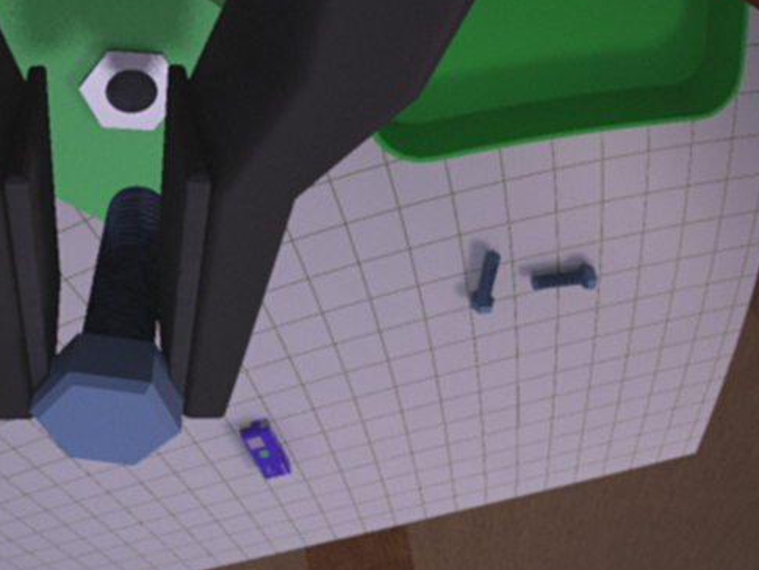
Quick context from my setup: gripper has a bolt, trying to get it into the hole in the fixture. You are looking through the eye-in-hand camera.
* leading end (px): (138, 209)
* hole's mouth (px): (131, 91)
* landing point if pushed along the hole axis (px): (131, 101)
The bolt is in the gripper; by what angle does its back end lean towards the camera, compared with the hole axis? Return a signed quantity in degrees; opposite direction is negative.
3
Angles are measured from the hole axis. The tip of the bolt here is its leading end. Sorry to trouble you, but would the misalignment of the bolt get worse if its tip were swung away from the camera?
Yes
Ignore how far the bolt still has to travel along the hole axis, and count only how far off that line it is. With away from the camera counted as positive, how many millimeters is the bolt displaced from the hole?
2 mm
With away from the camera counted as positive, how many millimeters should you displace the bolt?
-2 mm
